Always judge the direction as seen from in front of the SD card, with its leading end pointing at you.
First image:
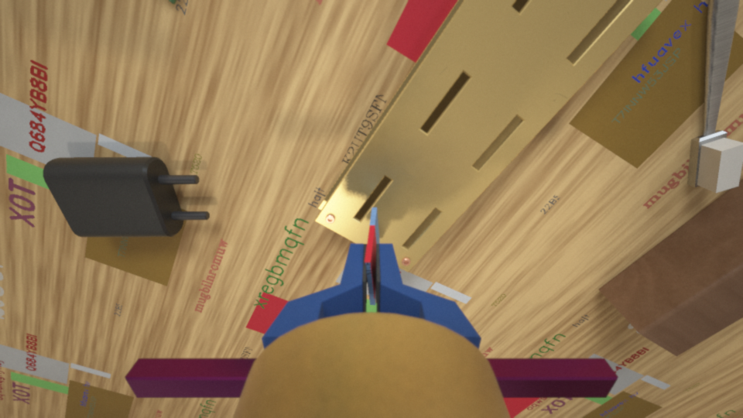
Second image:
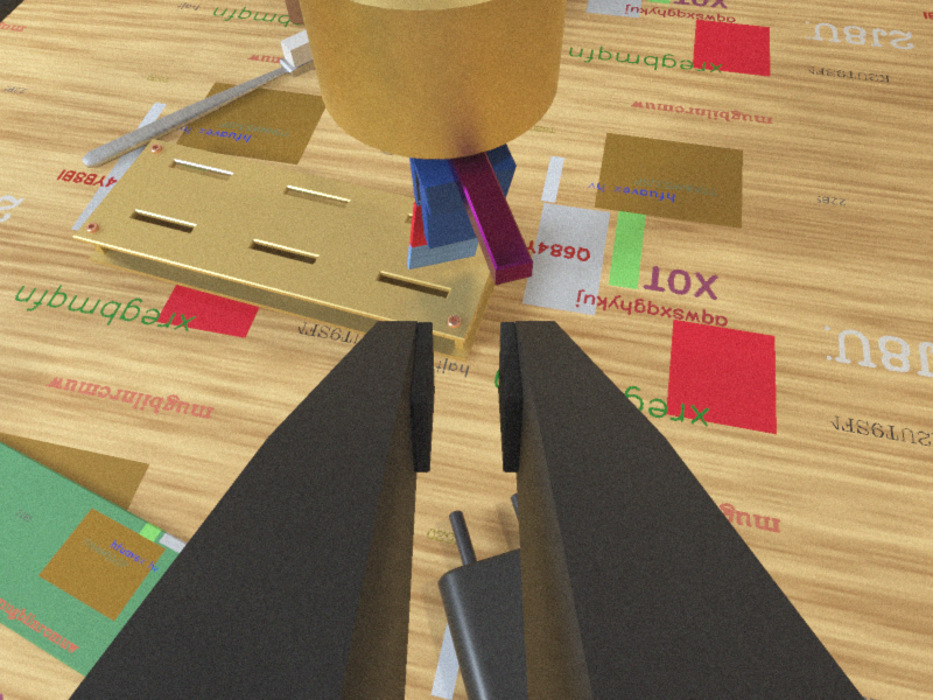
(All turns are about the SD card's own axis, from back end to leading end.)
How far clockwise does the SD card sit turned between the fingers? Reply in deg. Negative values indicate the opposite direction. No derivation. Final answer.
+4.4

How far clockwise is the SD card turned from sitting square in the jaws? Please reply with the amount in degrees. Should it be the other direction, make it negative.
+4.4
